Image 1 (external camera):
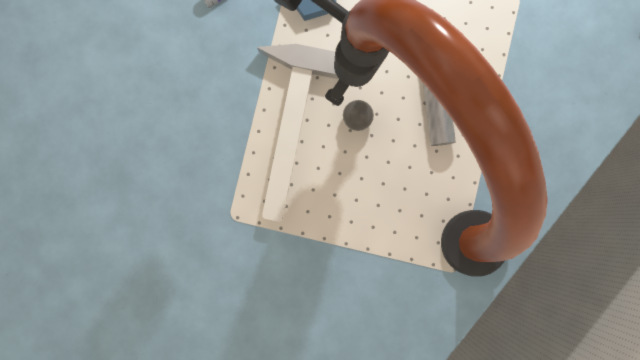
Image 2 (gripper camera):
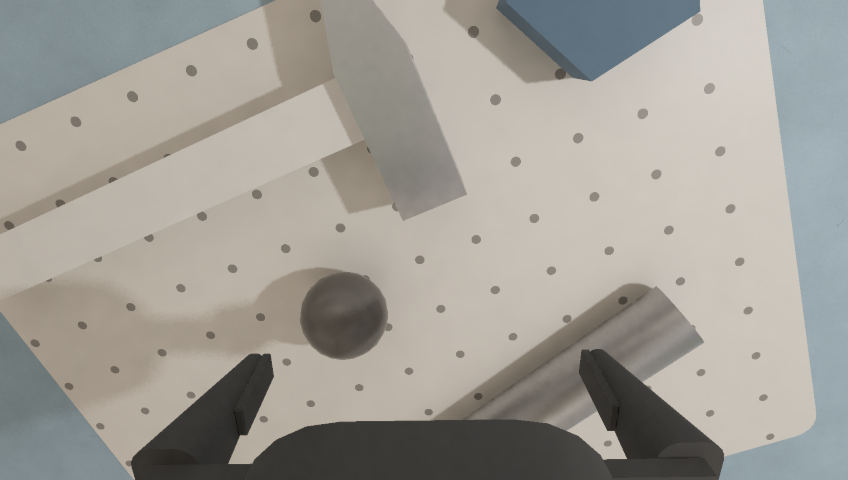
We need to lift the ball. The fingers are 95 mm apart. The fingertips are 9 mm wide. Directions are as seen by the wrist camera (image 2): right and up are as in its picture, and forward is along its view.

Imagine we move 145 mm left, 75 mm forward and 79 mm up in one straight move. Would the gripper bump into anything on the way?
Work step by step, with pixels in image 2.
Path of the gripper's tip: [426, 362] to [110, 152]
Height above the table: 104 mm to 6 mm
After 151 mm, a finger hits the hammer at [259, 184].
Answer: Yes
